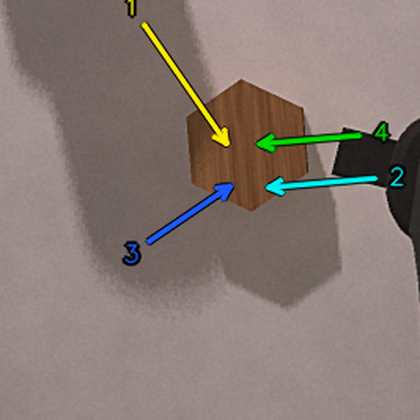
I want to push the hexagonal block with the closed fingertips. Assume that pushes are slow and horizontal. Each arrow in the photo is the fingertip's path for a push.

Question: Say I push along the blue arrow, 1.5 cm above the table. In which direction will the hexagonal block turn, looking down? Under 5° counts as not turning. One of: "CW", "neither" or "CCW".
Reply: CCW
